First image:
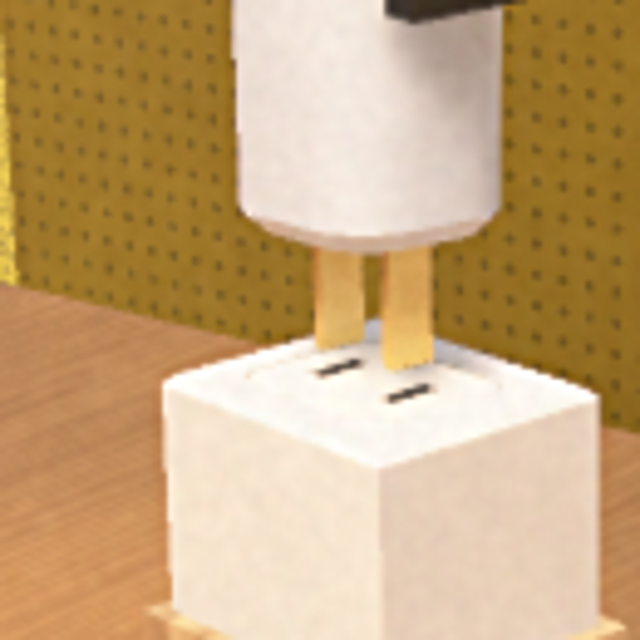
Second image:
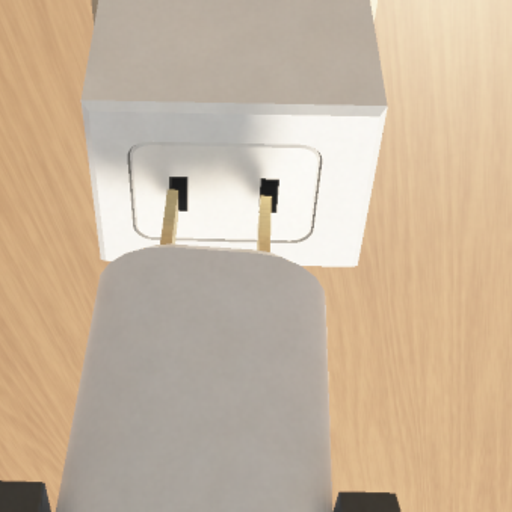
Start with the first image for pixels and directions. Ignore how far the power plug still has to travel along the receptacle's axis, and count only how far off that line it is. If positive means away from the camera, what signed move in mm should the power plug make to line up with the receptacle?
-1.0 mm
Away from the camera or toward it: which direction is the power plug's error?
Away from the camera.
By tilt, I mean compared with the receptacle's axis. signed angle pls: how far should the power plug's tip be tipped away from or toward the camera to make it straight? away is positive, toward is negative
+3.2°
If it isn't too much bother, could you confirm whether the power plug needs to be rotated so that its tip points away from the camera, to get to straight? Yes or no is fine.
Yes
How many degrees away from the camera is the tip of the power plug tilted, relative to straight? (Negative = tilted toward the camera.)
-3.2°
